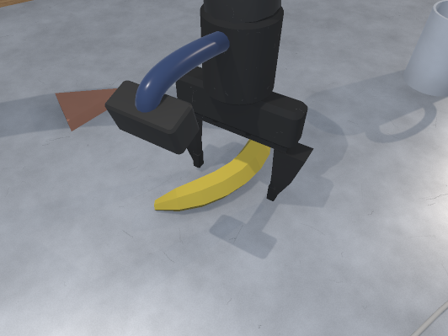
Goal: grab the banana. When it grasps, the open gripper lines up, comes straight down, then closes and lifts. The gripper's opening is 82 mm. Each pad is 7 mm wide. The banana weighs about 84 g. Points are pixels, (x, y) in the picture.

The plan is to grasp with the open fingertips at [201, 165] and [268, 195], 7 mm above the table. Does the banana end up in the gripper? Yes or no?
Yes
